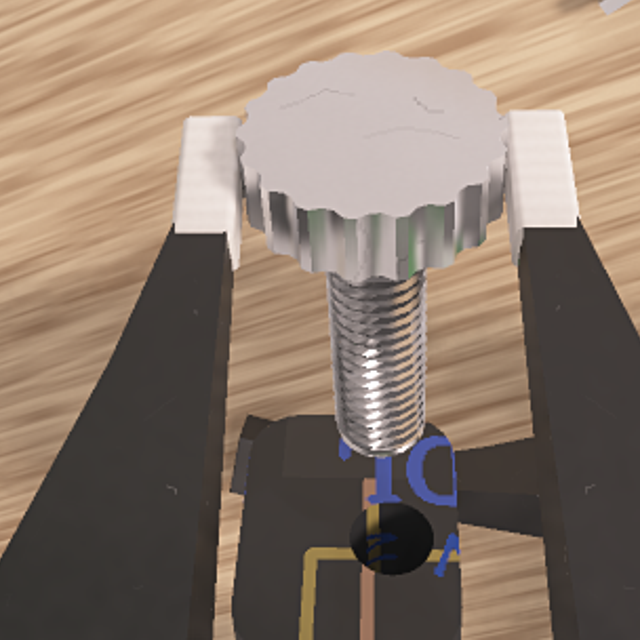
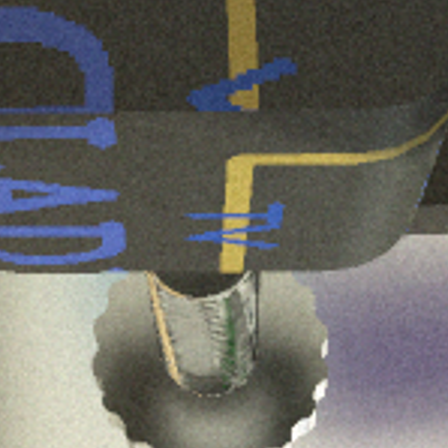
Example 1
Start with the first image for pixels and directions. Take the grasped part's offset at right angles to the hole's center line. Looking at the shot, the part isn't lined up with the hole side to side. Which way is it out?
Left

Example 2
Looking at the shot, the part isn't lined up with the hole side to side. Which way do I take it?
Right

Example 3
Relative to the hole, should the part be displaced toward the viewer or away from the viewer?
Away from the viewer

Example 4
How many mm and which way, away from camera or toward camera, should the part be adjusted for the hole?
0.7 mm away from the camera.

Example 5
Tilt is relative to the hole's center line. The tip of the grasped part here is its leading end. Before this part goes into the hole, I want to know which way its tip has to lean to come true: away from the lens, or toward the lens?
Toward the lens

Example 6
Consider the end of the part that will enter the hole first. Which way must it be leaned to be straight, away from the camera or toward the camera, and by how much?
Toward the camera, 2°
